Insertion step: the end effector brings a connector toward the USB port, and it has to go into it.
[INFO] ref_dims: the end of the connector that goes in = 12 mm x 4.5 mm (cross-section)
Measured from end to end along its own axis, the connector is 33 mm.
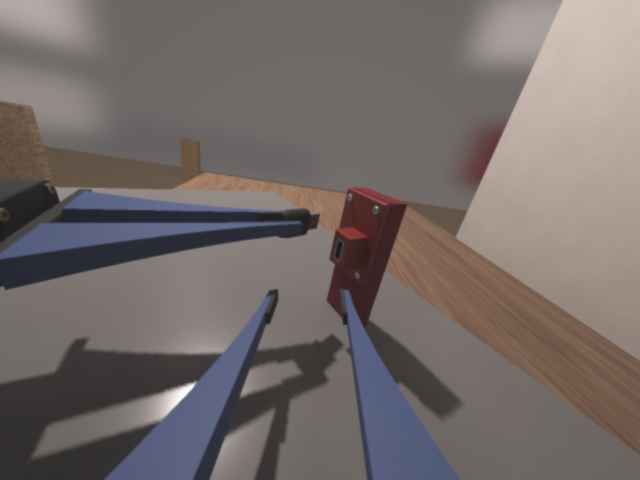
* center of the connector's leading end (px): [316, 220]
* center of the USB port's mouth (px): [338, 250]
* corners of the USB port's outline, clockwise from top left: [338, 239], [343, 243], [339, 260], [334, 256]
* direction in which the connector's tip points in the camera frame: [0.68, -0.15, 0.72]
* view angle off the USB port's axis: 52°
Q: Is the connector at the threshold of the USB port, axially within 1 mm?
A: yes
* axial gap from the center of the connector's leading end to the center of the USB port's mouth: 0.8 mm
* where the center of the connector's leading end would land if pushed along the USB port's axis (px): [317, 220]
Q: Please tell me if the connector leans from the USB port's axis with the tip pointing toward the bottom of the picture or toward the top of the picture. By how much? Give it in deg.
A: up, 4°
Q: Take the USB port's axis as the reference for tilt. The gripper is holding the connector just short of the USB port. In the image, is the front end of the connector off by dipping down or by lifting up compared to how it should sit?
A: up
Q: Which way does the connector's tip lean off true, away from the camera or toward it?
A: Away
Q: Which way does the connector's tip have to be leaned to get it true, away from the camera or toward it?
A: Toward
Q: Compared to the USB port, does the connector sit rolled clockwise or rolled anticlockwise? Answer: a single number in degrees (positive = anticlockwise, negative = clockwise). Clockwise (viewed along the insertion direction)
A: 0
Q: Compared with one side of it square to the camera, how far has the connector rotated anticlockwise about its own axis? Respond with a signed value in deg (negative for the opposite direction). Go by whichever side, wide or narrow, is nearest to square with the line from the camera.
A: -27
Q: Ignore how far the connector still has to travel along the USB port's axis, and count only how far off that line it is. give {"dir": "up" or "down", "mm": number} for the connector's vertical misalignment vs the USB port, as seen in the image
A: {"dir": "up", "mm": 22.1}
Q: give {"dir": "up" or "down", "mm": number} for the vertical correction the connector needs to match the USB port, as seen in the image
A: {"dir": "down", "mm": 22.1}
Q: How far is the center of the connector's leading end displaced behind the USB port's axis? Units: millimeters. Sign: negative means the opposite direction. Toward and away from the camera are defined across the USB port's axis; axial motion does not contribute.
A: 21.8
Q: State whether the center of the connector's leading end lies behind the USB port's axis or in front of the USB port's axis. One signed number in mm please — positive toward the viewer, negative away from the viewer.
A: -21.8
